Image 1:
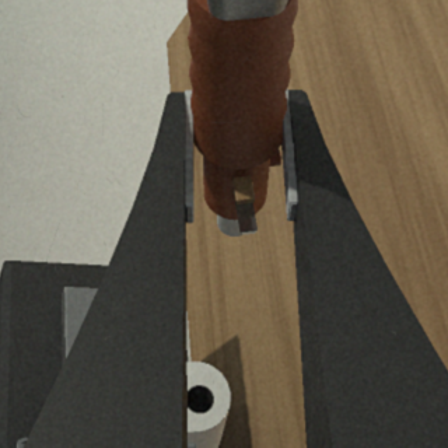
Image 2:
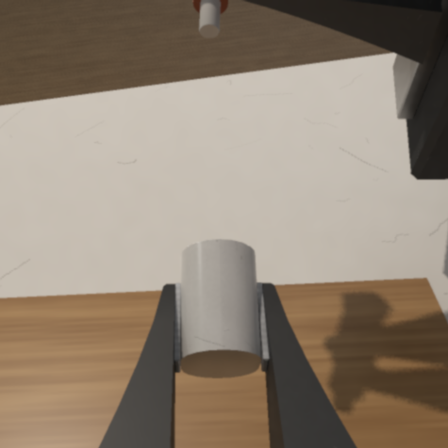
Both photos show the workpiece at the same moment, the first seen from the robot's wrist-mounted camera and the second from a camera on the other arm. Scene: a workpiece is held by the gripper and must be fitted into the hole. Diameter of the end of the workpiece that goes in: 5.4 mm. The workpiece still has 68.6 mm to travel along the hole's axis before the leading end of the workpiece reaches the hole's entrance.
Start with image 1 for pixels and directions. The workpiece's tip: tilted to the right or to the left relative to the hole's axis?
right
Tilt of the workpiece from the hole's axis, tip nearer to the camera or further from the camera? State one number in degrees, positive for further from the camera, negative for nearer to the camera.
+5
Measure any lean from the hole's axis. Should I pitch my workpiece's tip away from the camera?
No.
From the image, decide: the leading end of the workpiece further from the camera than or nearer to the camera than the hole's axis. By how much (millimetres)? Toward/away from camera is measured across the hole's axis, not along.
further, 1.4 mm
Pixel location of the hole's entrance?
x=199, y=399
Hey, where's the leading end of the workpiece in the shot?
x=234, y=222
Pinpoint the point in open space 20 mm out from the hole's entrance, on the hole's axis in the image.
x=207, y=360
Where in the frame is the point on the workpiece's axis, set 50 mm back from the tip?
x=242, y=6
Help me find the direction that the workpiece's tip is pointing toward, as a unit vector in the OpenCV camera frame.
[0.00, 0.61, 0.79]
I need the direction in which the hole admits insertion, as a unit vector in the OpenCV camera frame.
[-0.08, 0.66, 0.75]
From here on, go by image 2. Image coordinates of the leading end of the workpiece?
x=209, y=31
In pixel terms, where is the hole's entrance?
x=221, y=267
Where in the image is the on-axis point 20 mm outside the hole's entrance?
x=219, y=187
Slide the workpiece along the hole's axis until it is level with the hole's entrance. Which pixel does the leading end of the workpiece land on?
x=214, y=268
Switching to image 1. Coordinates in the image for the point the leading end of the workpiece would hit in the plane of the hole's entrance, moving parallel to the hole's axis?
x=200, y=392
